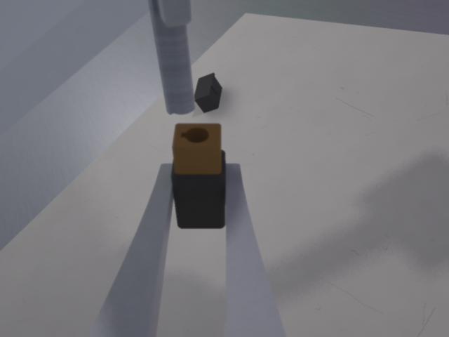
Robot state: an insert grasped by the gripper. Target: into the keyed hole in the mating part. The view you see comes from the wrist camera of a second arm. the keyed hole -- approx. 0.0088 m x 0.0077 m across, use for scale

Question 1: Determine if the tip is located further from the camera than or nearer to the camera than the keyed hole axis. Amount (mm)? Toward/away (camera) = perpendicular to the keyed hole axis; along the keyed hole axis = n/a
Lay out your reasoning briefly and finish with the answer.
Tip at [182, 107], keyed hole at [197, 134]
Gap along the axis ≈ 10.7 mm
Pushed straight in, it lands at [185, 135]
Its miss has a component of 0.0 px nearer to the camera
Scale that way ≈ 2.0 px/mm
Offset = 0.0 / 2.0 = 0.0 mm
Final answer: 0.0 mm
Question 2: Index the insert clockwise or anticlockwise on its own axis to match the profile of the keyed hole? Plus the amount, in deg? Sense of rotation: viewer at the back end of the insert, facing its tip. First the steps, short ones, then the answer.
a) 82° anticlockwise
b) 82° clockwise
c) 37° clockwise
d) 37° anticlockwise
Across its tip, its midline runs from [170, 112] to [194, 102]
Matched to the keyed hole, that would run from [168, 107] to [197, 106]
So it's rolled about 37° anticlockwise
Final answer: c
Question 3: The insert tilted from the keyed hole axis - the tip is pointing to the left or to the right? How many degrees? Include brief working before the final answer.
Tip at [182, 107]
20 mm back along its center line: [174, 43]
If it were straight, that would be at [177, 43]
The difference has a component of 2.9 px to the left
At about 3.86 px/mm, that's 2.9 / 3.86 = 0.8 mm
Its back end leans asin(0.8 / 20) = 2° that way, so its tip points to the right
Final answer: right, 2°
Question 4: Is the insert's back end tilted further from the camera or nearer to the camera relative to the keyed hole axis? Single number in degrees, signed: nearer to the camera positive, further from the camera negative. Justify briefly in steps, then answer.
Tip at [182, 107]
20 mm back along its center line: [174, 43]
If it were straight, that would be at [177, 43]
The difference has a component of 0.6 px further from the camera
At about 1.77 px/mm, that's 0.6 / 1.77 = 0.3 mm
Its back end leans asin(0.3 / 20) = 1° that way, so its tip points nearer to the camera
Final answer: -1
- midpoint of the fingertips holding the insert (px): [170, 13]
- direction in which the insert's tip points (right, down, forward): [0.04, 0.73, 0.68]
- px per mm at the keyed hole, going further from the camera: 2.0
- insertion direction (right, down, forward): [0.00, 0.72, 0.69]
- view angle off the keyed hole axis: 51°
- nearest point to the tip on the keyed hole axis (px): [195, 106]
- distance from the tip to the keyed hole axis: 3.8 mm
